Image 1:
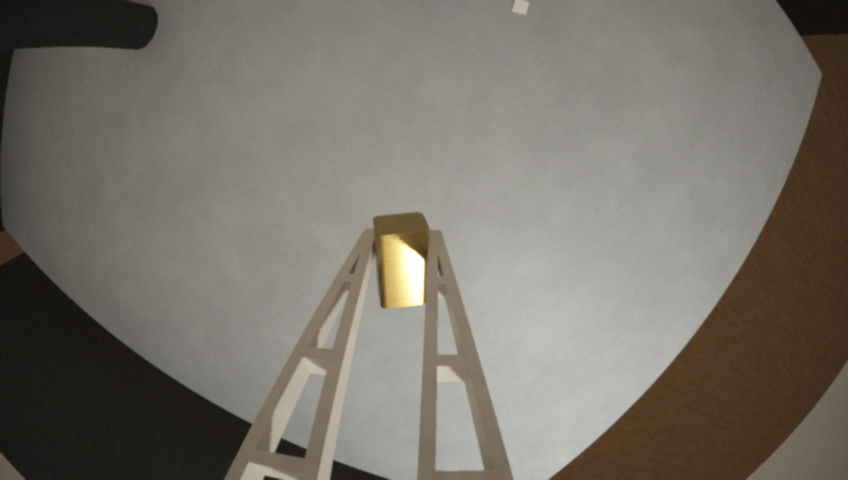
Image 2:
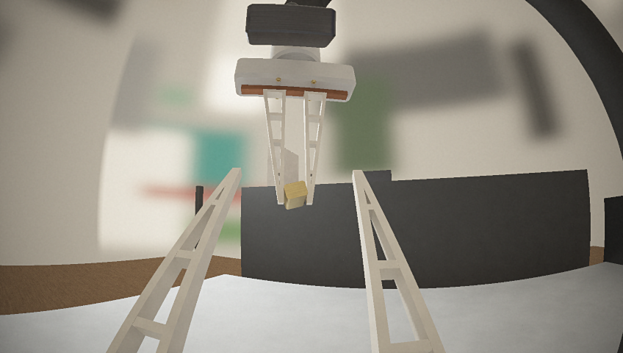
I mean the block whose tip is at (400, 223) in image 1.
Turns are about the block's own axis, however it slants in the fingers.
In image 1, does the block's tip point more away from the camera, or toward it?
Toward
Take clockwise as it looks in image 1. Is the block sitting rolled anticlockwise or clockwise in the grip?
Anticlockwise
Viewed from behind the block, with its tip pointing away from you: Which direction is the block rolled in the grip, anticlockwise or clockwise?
Clockwise
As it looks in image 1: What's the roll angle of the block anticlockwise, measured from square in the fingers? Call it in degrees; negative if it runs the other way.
15
